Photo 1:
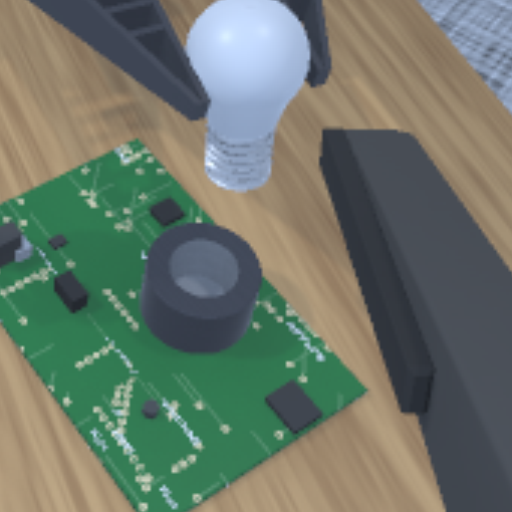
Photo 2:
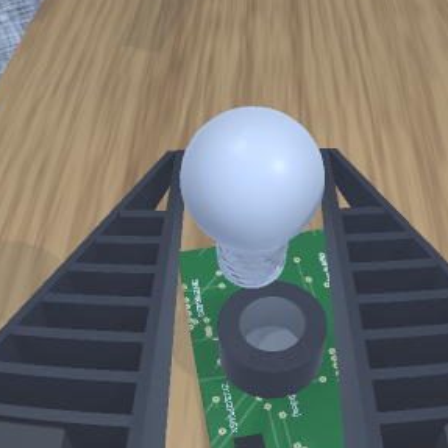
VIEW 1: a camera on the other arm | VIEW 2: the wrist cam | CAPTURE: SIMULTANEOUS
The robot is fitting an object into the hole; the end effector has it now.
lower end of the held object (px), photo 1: [237, 170]
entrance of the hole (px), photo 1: [204, 267]
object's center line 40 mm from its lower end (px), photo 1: [250, 8]
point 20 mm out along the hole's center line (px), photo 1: [216, 212]
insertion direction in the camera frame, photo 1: [-0.07, 0.68, 0.73]
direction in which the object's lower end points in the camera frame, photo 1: [0.01, 0.79, 0.61]
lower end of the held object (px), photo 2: [251, 259]
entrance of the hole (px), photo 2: [272, 323]
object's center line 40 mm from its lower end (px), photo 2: [252, 138]
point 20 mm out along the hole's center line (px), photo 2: [274, 274]
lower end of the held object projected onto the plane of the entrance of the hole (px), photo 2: [252, 332]
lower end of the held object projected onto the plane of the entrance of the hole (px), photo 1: [217, 253]
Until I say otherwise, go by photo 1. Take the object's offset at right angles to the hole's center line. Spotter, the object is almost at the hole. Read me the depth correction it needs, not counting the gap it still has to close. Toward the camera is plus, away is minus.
+4.9 mm
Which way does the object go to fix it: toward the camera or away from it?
Toward the camera, 4.9 mm.
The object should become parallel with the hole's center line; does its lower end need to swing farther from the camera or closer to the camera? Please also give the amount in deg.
farther, 8°
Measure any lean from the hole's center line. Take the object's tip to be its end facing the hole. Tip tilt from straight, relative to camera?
8° toward the camera.
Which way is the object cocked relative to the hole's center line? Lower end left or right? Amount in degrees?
right, 7°
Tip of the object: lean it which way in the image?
Left
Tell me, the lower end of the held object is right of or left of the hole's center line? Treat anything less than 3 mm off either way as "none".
none
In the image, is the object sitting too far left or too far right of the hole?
Right
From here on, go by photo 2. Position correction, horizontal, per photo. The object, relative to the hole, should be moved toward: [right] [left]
Right
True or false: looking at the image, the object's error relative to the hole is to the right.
False
